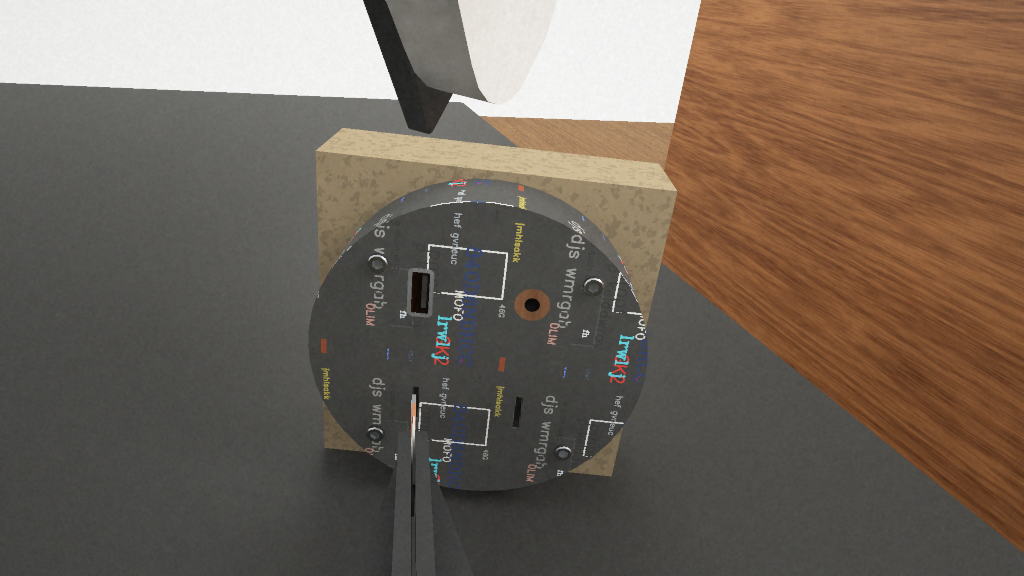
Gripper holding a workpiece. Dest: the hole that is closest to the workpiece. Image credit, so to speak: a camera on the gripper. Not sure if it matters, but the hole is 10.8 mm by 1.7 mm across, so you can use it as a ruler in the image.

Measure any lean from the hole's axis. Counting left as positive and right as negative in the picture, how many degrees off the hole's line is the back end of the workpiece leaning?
-9°
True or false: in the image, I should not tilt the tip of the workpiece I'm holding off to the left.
True
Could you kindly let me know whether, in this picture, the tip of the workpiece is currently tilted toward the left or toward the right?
The tip is tilted toward the left.
